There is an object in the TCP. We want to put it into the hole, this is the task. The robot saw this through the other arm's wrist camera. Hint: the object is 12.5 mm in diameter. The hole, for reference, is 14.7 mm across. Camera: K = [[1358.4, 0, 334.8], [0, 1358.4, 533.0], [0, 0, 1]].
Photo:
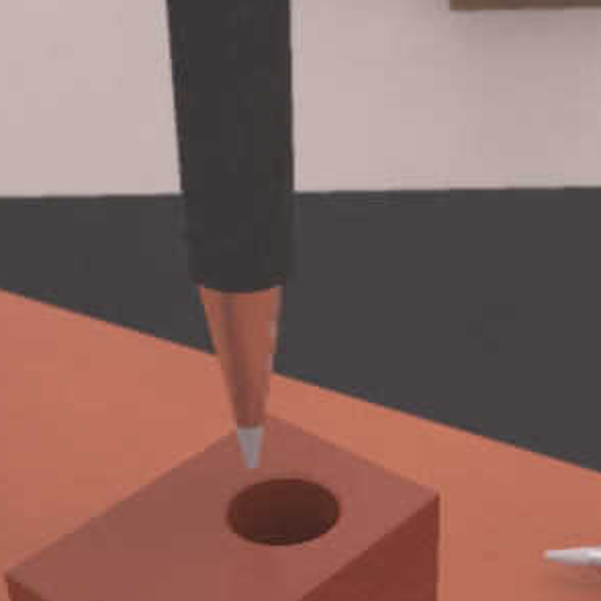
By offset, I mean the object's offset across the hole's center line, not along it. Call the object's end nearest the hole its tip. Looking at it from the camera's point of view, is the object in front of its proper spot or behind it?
behind
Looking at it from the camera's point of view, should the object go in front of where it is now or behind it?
front
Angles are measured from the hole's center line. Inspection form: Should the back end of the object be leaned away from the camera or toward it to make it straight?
The back end should be leaned 2° away from the camera.
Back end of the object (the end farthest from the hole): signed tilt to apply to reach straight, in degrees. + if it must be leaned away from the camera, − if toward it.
2°
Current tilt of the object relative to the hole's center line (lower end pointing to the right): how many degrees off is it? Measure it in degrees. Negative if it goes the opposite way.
-1
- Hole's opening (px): [282, 507]
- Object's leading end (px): [251, 466]
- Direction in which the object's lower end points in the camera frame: [0.00, 0.77, 0.64]
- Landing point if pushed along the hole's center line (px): [254, 499]
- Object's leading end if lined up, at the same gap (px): [280, 473]
